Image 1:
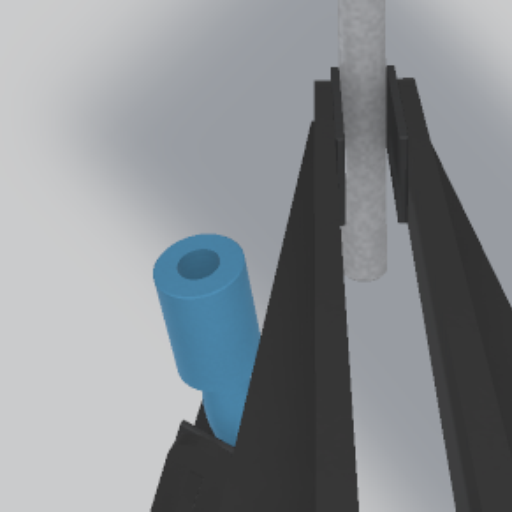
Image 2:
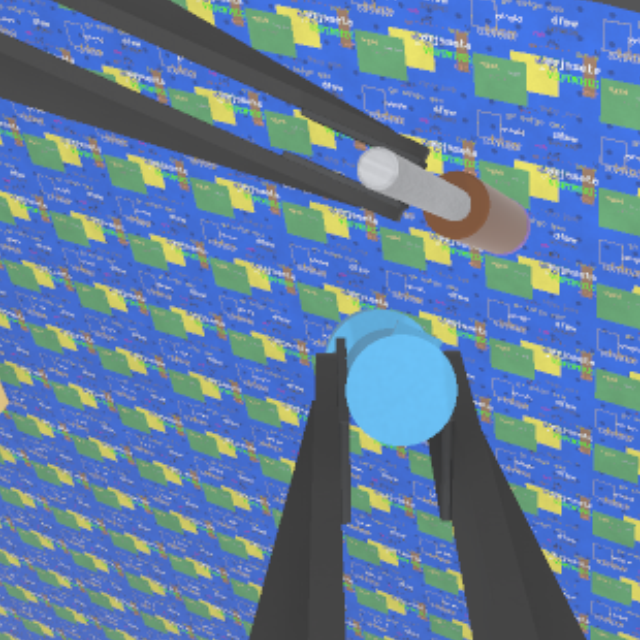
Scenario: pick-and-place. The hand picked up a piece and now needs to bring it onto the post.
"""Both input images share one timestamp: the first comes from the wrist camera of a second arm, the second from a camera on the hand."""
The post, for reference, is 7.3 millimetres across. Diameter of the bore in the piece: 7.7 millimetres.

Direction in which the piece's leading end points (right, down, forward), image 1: [-0.10, -0.85, -0.52]
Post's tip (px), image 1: [364, 272]
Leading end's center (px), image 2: [374, 357]
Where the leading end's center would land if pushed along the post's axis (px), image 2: [381, 357]

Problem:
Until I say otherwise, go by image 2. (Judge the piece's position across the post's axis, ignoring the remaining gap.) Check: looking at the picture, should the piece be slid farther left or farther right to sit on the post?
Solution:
Farther left

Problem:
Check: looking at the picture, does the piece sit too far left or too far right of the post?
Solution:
Too far right
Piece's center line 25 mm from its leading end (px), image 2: [381, 365]

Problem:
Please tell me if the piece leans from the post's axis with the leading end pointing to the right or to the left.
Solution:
Left

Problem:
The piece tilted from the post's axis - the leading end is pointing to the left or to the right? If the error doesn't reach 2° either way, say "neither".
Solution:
Left
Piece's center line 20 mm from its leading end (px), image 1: [217, 344]
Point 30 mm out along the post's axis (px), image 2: [326, 144]
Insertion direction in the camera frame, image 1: [-0.01, -0.96, -0.28]
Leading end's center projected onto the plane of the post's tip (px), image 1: [197, 240]
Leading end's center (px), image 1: [198, 264]

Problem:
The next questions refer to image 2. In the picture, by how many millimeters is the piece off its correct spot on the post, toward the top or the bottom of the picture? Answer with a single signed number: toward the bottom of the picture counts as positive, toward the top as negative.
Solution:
+32 mm

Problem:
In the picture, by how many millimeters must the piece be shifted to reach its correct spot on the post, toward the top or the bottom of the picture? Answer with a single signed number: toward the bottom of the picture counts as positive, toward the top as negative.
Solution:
-32 mm
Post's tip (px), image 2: [376, 168]
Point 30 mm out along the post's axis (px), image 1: [366, 430]

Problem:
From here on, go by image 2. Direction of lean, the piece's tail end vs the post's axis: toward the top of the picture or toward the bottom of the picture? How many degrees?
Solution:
1° down

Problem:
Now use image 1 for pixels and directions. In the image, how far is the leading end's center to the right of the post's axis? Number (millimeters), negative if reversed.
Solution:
-28
